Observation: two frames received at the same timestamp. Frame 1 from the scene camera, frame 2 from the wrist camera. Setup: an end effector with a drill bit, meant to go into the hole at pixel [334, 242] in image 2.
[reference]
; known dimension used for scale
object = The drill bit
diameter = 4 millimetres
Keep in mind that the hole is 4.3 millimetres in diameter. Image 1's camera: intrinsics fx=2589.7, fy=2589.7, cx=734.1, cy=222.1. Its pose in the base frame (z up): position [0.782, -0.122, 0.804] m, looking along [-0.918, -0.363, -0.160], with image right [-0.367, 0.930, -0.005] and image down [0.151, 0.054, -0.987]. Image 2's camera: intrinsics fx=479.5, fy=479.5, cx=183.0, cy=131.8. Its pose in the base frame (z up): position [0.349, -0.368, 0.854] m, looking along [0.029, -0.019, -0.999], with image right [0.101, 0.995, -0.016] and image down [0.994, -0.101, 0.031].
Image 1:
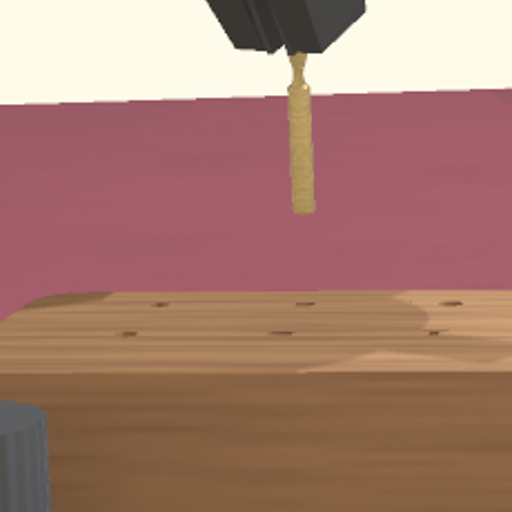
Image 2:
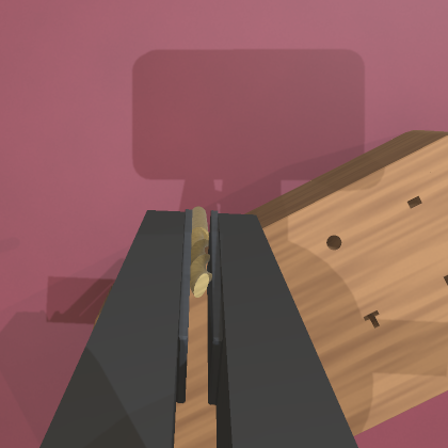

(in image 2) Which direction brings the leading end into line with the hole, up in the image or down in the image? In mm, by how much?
10.5 mm down

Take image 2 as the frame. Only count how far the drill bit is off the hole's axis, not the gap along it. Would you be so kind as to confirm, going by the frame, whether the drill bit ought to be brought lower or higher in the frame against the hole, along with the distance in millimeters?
Lower, 10.5 mm

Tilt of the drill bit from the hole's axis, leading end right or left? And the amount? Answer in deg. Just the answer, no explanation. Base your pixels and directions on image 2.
0 deg

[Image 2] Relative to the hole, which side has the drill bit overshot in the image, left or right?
Left

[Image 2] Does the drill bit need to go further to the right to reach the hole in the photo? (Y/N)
Y

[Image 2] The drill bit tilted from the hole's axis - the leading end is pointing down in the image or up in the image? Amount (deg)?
0 deg

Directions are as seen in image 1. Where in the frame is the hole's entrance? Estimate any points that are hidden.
(450, 303)

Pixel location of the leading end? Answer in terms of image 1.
(303, 213)

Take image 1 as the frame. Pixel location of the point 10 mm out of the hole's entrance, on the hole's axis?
(449, 247)

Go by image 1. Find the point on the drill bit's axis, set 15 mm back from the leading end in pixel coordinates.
(300, 132)

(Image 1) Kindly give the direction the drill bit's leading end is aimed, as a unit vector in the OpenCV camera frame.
[0.01, 0.99, 0.16]

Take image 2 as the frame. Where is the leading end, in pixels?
(198, 213)

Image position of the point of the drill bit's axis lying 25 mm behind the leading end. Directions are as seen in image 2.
(199, 238)

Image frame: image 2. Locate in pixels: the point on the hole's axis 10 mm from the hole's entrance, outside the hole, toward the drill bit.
(345, 252)

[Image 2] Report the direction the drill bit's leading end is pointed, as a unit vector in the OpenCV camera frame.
[0.02, -0.03, 1.00]

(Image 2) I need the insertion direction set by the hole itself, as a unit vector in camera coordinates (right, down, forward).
[0.02, -0.03, 1.00]

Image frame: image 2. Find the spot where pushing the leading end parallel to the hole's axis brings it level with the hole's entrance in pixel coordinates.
(197, 205)

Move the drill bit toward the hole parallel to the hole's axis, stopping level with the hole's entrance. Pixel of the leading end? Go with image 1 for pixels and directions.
(305, 276)

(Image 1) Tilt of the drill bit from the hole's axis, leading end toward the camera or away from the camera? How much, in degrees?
0 deg
